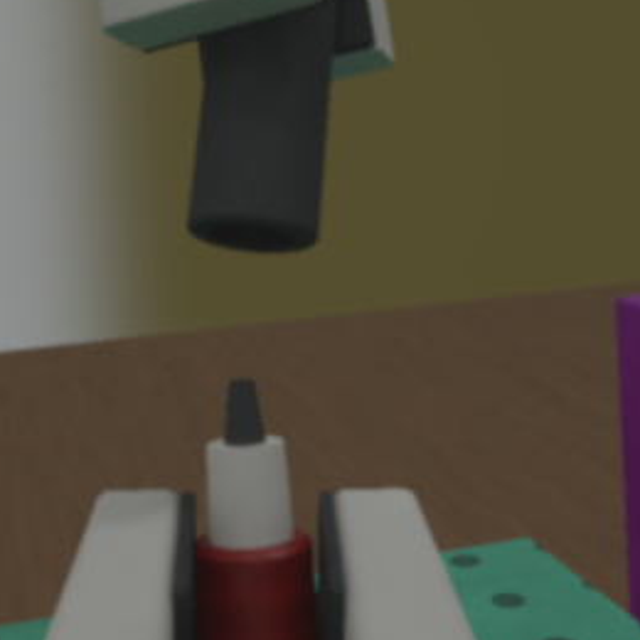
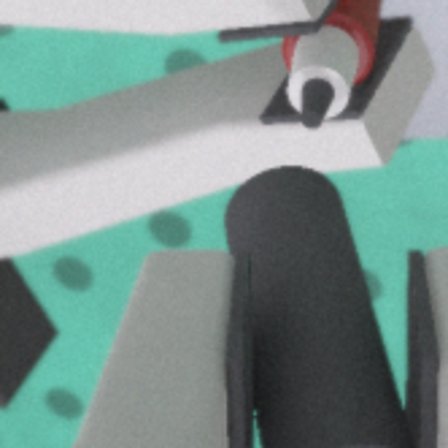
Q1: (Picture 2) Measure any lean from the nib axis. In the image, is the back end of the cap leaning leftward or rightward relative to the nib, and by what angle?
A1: Rightward, 17°
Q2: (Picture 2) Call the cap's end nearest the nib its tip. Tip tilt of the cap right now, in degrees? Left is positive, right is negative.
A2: +17°
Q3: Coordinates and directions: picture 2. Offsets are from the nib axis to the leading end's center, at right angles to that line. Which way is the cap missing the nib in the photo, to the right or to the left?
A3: It's missing it to the left.
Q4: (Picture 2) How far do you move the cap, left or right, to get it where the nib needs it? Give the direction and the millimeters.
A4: 1 mm right
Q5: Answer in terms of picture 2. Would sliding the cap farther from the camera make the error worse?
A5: Yes
